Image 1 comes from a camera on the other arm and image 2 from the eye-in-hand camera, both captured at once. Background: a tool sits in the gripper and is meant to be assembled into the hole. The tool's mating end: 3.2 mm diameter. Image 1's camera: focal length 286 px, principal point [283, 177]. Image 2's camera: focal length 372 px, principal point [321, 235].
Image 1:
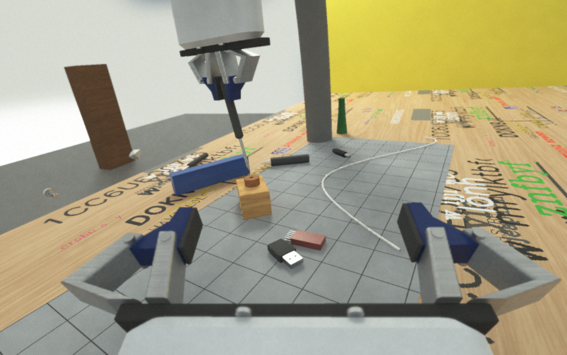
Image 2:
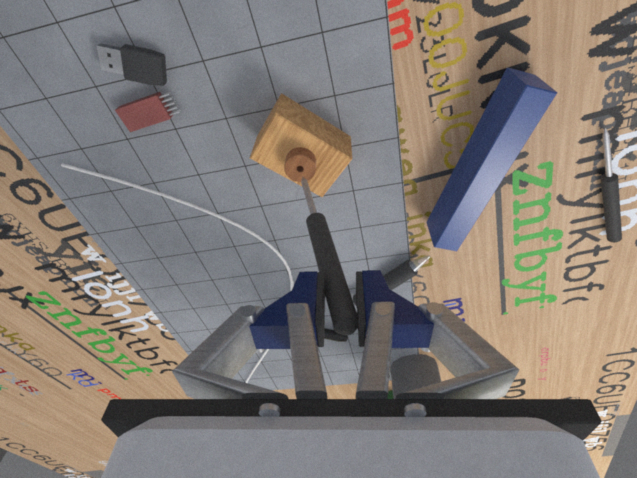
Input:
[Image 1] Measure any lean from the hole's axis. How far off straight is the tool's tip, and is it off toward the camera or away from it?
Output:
10°, toward the camera
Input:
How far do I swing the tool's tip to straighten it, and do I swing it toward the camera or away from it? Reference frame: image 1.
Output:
10°, away from the camera
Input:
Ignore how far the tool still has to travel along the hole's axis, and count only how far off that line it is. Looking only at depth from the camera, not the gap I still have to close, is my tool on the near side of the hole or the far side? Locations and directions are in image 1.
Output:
It's on the far side.
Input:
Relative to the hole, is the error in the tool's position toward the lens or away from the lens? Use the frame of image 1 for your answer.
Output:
Away from the lens
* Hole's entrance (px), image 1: [251, 177]
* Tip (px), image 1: [249, 170]
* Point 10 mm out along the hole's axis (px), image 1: [250, 168]
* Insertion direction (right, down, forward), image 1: [0.08, 0.92, 0.38]
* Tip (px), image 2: [302, 176]
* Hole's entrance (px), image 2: [299, 169]
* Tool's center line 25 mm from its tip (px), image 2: [311, 205]
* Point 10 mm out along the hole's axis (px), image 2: [298, 179]
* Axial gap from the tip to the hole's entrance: 8 mm
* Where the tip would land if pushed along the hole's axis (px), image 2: [303, 168]
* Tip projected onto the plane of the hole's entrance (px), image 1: [250, 177]
